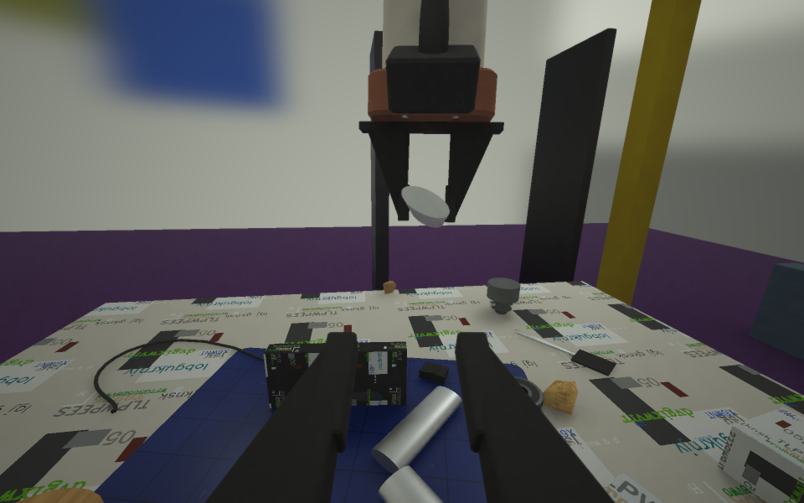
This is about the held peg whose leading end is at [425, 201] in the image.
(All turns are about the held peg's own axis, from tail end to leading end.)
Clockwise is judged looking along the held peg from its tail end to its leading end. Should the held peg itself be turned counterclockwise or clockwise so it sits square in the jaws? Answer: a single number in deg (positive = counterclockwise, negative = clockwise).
-26

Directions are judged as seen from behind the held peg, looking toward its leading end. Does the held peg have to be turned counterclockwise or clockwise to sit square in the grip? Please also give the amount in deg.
Clockwise, 26 deg

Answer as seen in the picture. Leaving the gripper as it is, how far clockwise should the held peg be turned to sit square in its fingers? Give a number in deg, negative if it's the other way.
-26
